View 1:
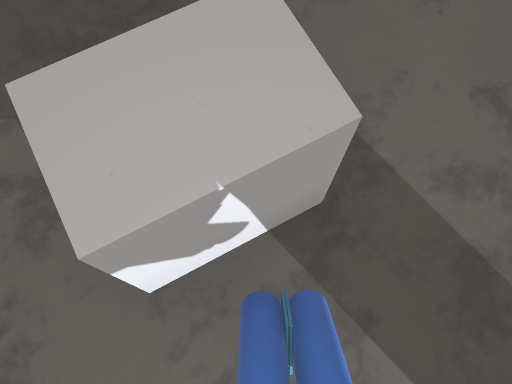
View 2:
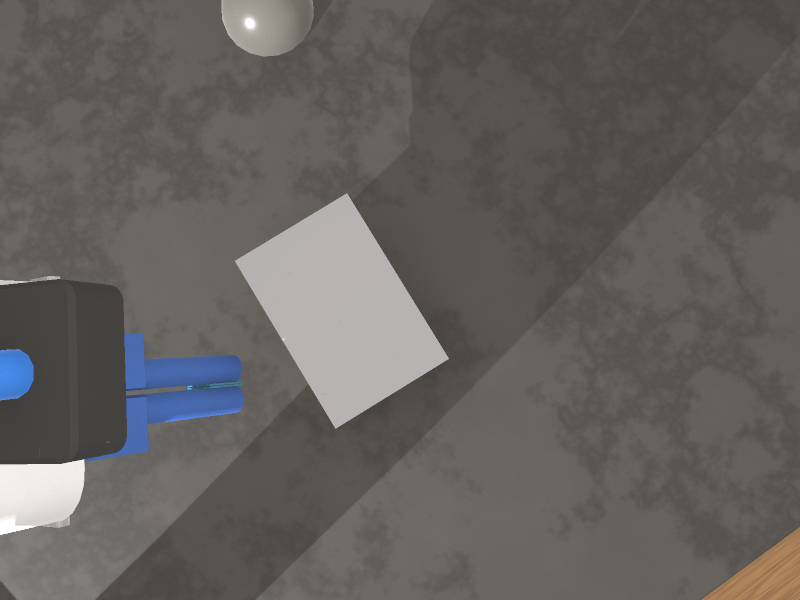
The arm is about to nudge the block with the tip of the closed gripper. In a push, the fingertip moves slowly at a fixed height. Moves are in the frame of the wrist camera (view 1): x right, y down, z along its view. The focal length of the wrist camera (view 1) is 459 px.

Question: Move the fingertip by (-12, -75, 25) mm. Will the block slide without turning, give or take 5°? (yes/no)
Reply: no
